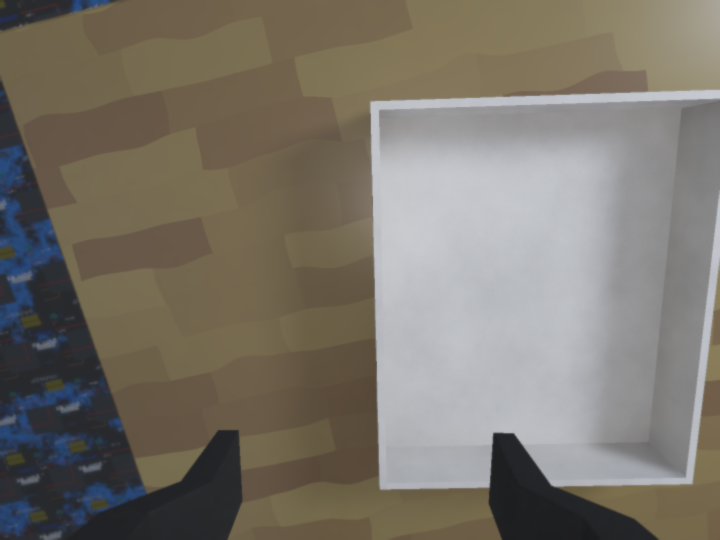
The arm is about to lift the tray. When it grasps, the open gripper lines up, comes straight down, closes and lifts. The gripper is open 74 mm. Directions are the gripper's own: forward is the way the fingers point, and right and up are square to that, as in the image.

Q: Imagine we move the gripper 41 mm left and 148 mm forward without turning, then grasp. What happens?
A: A finger hits the tray on the way in.
